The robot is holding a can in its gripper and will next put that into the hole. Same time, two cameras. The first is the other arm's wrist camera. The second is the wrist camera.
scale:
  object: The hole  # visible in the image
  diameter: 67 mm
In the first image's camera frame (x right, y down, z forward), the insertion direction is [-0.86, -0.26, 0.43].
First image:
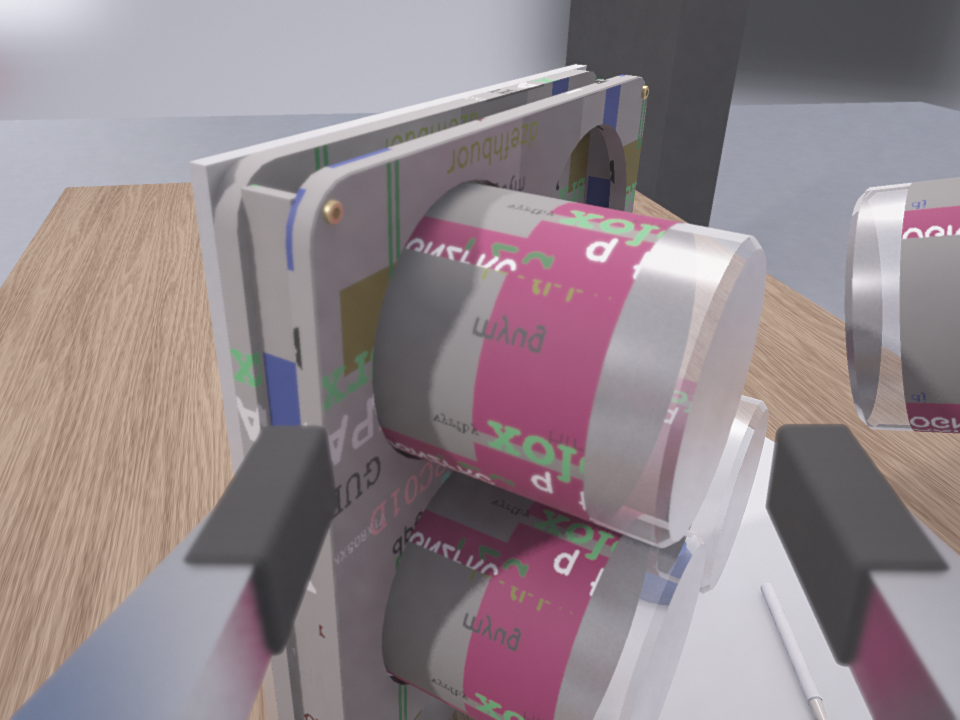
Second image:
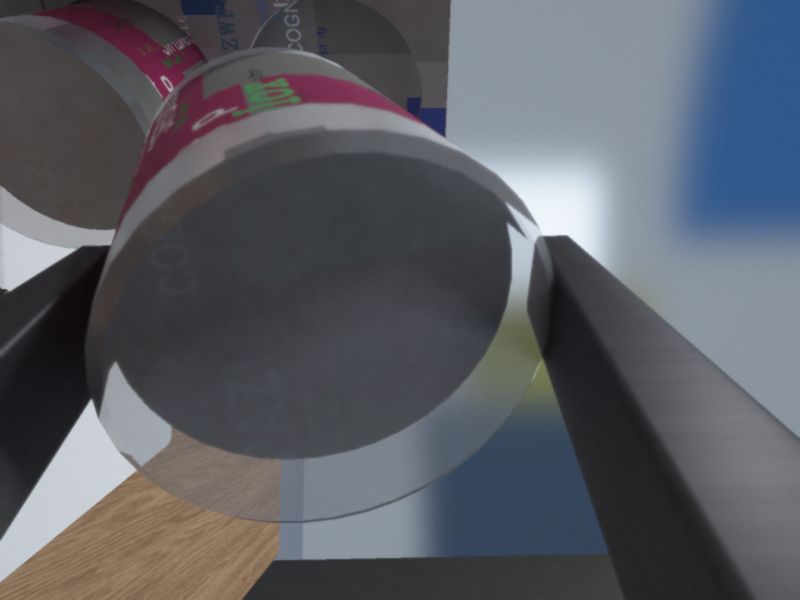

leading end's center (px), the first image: [865, 309]
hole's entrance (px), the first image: [585, 236]
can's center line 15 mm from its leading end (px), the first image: [929, 307]
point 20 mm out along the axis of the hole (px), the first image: [647, 249]
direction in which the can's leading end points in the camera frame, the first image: [-0.82, 0.00, 0.58]
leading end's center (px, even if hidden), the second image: [282, 185]
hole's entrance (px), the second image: [333, 96]
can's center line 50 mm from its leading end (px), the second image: [317, 275]
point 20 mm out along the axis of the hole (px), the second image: [327, 110]
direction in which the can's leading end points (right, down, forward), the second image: [-0.32, -0.51, 0.80]
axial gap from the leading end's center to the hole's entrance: 81.2 mm
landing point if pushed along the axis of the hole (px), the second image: [320, 105]
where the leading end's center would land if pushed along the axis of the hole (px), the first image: [587, 249]

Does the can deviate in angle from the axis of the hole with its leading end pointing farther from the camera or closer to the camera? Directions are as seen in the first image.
farther

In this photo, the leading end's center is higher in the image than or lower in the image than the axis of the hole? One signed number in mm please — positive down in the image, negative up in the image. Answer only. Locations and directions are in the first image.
3.9

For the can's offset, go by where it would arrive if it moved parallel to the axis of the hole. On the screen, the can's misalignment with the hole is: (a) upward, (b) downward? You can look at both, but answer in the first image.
(b) downward

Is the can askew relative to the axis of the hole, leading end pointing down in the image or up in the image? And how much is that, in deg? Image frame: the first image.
down, 16 deg

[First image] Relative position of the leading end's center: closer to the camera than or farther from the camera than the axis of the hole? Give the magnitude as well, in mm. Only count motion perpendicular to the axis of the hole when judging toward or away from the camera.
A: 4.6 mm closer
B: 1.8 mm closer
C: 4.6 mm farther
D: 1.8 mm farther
C

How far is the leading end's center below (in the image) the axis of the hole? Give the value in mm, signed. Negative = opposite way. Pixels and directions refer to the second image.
3.0

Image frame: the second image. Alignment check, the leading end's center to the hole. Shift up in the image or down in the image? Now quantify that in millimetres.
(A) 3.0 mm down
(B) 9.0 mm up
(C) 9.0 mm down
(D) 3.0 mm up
D
